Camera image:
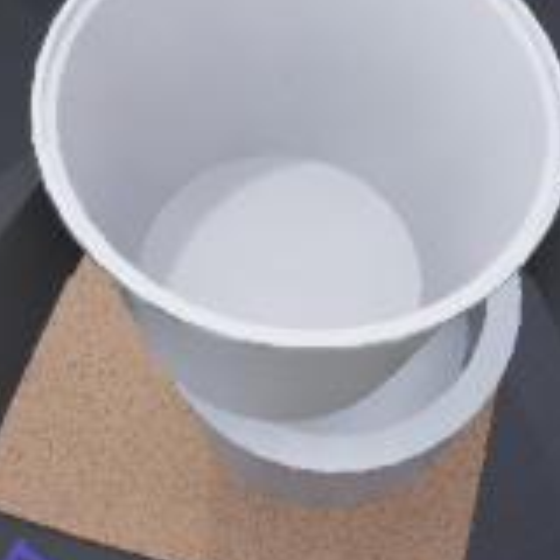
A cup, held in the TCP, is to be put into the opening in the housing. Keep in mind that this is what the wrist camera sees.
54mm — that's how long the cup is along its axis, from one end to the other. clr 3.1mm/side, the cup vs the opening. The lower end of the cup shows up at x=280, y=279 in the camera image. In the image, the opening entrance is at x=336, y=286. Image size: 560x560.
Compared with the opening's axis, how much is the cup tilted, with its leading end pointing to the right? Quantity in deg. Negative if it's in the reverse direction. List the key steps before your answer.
Leading end at x=280, y=279
50 mm back along its center line: x=304, y=106
If it were straight, that would be at x=271, y=133
The difference has a component of 31.9 px to the right
At about 8.48 px/mm, that's 31.9 / 8.48 = 3.8 mm
Its top leans asin(3.8 / 50) = 4° that way, so its leading end points to the left
=> -4
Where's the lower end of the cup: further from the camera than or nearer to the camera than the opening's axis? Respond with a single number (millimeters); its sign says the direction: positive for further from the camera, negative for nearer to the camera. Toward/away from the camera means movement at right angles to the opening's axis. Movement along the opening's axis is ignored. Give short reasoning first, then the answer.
Leading end at x=280, y=279, opening at x=336, y=286
Gap along the axis ≈ 14.2 mm
Pushed straight in, it lands at x=281, y=306
Its miss has a component of 21.3 px nearer to the camera
Scale that way ≈ 5.26 px/mm
Offset = 21.3 / 5.26 = 4.0 mm
=> -4.0
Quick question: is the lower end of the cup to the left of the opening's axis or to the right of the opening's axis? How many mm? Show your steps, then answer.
Leading end at x=280, y=279, opening at x=336, y=286
Gap along the axis ≈ 14.2 mm
Pushed straight in, it lands at x=281, y=306
Its miss has a component of 54.6 px to the left
Scale that way ≈ 5.58 px/mm
Offset = 54.6 / 5.58 = 9.8 mm
=> left, 9.8 mm
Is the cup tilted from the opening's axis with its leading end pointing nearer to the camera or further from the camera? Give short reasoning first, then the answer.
If it were straight, the cup would be seen about 20° from end-on
It's seen about 24° from end-on
Its top leans 24 - 20 = 4° further from the camera, so its leading end points nearer to the camera
=> nearer
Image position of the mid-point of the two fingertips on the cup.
x=301, y=173
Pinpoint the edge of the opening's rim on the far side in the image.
x=338, y=151
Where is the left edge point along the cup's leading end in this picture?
x=132, y=269
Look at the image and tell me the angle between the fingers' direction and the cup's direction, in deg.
51°
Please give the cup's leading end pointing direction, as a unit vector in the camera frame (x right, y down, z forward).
[-0.08, 0.55, 0.83]
